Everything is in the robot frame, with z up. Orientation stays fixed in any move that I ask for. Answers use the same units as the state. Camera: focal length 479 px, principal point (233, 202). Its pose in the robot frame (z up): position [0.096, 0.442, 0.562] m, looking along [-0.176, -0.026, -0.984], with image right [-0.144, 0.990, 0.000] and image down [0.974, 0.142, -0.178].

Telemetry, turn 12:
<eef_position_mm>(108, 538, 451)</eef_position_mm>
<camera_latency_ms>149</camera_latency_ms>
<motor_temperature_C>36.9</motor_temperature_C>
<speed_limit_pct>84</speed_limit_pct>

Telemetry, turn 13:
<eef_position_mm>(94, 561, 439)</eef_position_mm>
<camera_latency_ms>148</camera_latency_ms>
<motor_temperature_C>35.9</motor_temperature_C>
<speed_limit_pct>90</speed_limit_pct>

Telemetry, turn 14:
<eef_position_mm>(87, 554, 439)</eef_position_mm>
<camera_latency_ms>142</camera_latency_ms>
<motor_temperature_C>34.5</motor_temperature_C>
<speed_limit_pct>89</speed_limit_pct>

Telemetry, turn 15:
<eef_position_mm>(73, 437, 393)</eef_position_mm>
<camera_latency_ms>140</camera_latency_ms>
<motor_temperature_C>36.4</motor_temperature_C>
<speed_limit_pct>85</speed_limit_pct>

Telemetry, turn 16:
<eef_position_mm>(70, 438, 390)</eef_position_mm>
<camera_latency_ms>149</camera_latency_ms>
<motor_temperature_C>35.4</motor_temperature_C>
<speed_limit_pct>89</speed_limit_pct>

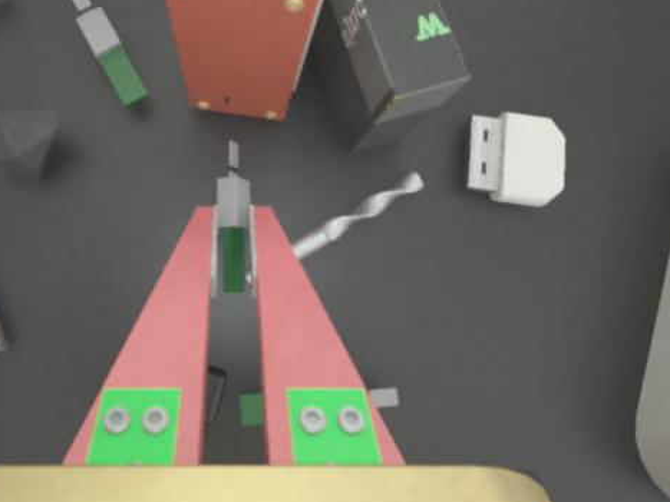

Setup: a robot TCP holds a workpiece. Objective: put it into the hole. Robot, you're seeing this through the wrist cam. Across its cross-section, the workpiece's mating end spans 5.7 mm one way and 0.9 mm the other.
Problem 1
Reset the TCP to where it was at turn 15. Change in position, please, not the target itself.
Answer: (3, -1, 3)
